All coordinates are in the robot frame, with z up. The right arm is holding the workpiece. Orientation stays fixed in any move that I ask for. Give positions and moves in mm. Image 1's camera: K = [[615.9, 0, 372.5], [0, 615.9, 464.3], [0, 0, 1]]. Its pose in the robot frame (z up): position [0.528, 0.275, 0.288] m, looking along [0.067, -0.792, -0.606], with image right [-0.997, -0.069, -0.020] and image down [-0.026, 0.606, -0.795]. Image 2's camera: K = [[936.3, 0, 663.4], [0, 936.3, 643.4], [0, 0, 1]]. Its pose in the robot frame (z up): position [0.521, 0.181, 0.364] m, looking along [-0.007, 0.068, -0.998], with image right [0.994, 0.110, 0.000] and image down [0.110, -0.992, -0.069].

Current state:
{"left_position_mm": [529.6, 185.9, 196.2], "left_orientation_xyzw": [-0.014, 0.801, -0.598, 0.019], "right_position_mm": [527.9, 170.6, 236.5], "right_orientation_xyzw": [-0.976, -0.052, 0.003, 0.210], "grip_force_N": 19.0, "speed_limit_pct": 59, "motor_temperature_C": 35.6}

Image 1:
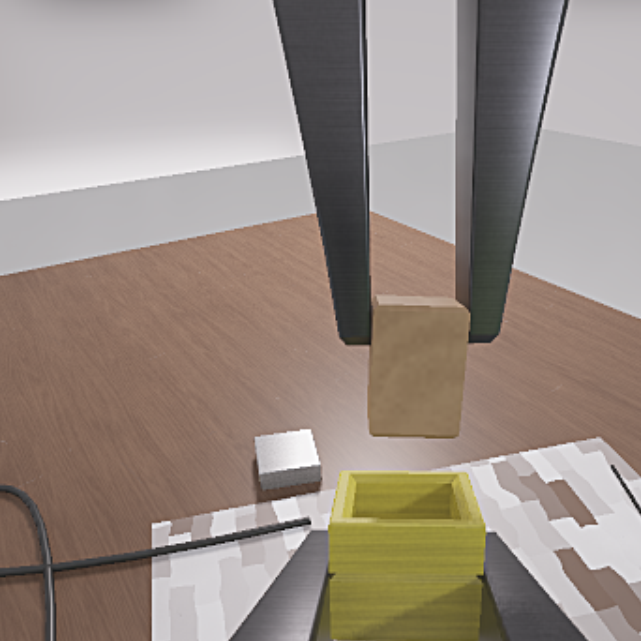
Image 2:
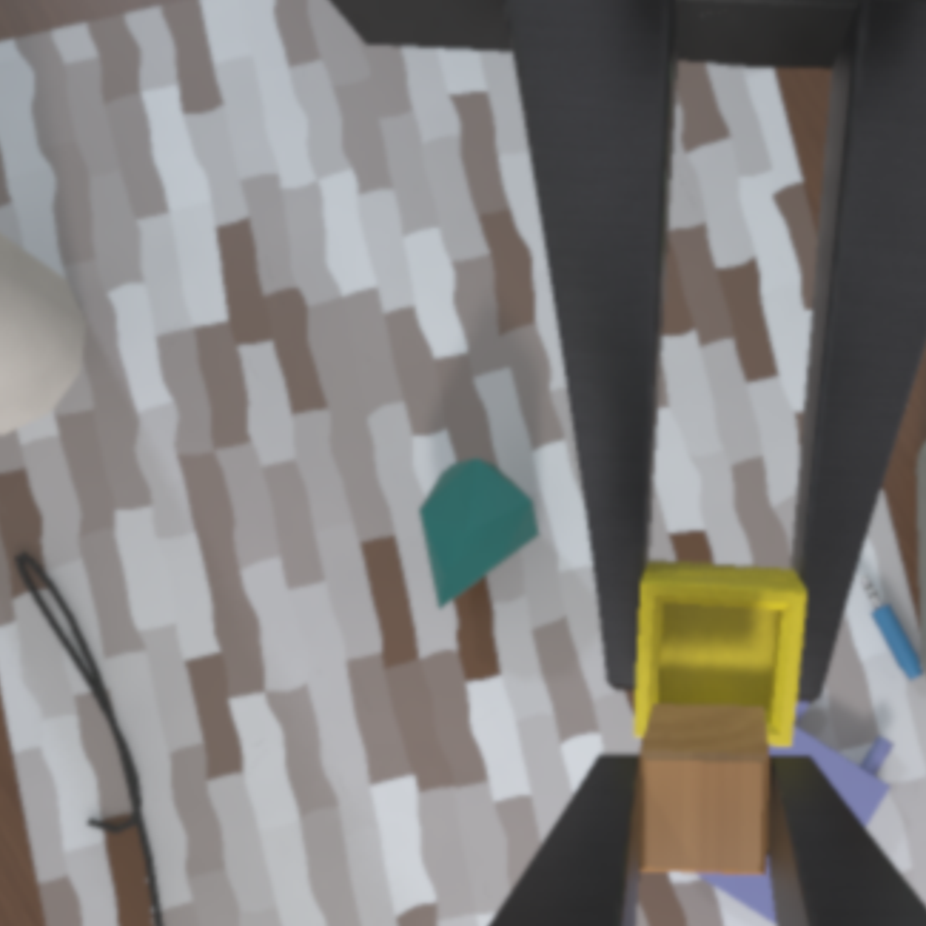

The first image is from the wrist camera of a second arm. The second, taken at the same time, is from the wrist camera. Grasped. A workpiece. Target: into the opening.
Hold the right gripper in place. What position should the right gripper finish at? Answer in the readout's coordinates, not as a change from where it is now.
[527.9, 170.6, 236.5]

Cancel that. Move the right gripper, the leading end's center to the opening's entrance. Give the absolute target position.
[528.4, 184.6, 230.9]
